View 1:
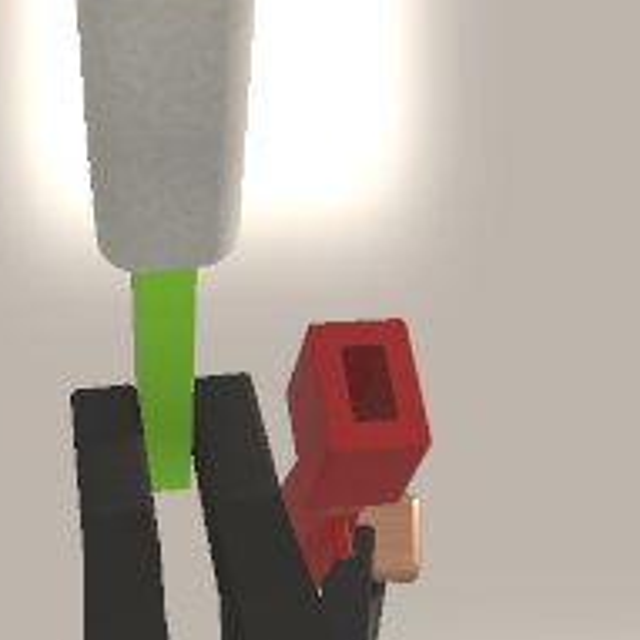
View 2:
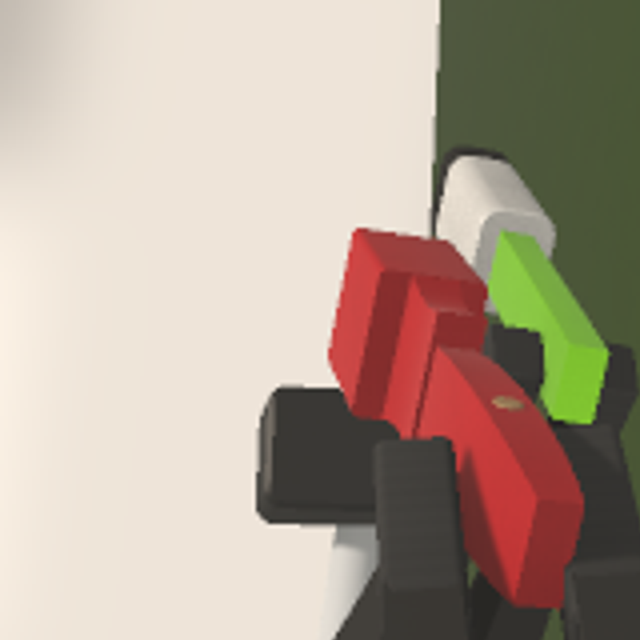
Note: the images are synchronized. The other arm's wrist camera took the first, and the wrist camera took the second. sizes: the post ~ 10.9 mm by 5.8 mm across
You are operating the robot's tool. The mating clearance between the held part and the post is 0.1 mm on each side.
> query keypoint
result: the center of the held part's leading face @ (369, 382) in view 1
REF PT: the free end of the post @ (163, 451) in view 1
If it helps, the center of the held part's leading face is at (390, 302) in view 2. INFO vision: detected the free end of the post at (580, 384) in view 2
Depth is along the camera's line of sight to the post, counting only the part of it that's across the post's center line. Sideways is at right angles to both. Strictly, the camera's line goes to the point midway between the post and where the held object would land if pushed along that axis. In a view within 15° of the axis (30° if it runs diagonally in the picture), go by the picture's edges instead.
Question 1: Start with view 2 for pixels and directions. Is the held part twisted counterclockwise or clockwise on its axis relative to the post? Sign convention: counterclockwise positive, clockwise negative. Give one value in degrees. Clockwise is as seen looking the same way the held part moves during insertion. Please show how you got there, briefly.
Across its leading end, its midline runs from (339, 295) to (440, 309)
Matched to the post, that would run from (339, 294) to (440, 309)
So it's rolled about 0°
Answer: 0
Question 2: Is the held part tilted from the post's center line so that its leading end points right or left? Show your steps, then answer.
Leading end at (390, 302)
50 mm back along its center line: (476, 439)
If it were straight, that would be at (435, 442)
The difference has a component of 38.0 px right
At about 9.42 px/mm, that's 38.0 / 9.42 = 4.0 mm
Its tail end leans asin(4.0 / 50) = 5° that way, so its leading end points left
Answer: Left
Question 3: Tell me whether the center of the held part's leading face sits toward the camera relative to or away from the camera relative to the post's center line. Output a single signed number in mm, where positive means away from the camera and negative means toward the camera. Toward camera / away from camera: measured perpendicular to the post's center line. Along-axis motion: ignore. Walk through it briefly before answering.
Leading end at (390, 302), post at (580, 384)
Gap along the axis ≈ 1.5 mm
Pushed straight on, it lands at (389, 298)
Its miss has a component of 159.1 px toward the camera
Scale that way ≈ 6.93 px/mm
Offset = 159.1 / 6.93 = 23.0 mm
Answer: -23.0
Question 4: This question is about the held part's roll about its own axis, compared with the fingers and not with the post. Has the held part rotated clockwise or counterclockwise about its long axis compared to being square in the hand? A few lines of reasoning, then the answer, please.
Across its leading end, its midline runs from (339, 295) to (440, 309)
Square in the fingers, that would run from (338, 308) to (441, 295)
So it's rolled about 15° clockwise
Answer: Clockwise
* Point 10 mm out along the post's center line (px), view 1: (163, 482)
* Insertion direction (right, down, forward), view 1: [-0.03, -0.57, -0.82]
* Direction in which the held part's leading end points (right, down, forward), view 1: [0.06, -0.56, -0.83]
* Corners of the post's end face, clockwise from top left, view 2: (569, 344), (609, 351), (591, 425), (551, 418)
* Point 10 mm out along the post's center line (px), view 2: (595, 410)
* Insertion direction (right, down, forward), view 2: [-0.14, -0.24, 0.96]
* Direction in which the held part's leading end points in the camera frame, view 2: [-0.23, -0.24, 0.94]
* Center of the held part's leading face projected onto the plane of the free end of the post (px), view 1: (370, 377)
